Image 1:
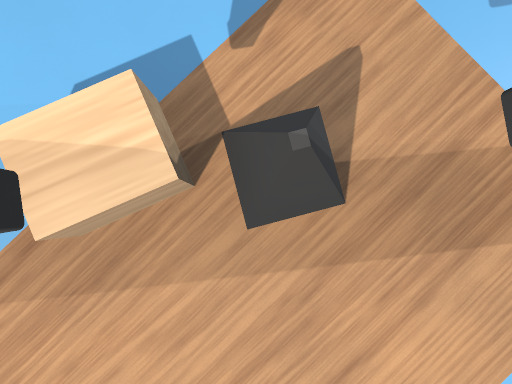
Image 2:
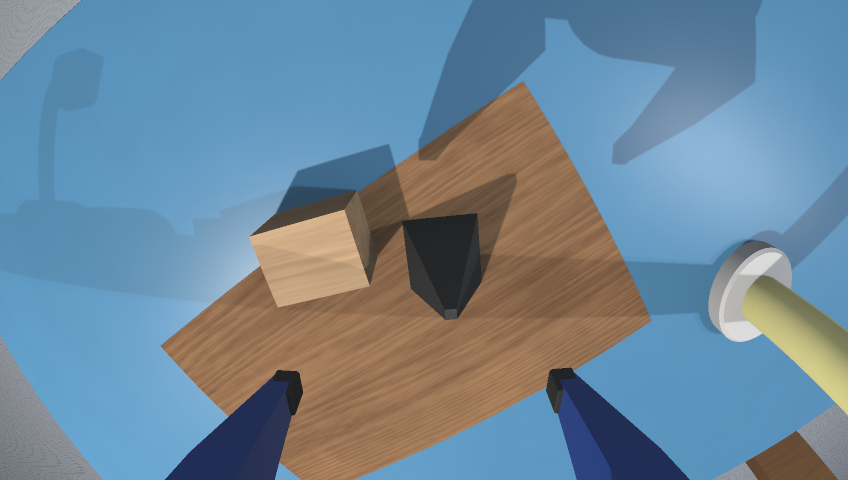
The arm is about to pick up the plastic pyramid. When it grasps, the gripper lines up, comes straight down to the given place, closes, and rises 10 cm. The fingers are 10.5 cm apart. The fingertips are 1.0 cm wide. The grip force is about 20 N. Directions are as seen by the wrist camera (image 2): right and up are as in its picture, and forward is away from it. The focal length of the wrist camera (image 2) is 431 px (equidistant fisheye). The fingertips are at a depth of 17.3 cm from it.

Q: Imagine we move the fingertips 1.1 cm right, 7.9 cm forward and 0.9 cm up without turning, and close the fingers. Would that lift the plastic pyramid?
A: No.

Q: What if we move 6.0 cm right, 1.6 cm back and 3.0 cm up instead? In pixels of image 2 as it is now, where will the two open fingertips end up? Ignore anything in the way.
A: (444, 324) and (690, 311)

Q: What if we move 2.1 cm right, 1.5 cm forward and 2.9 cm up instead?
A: (352, 311) and (583, 307)
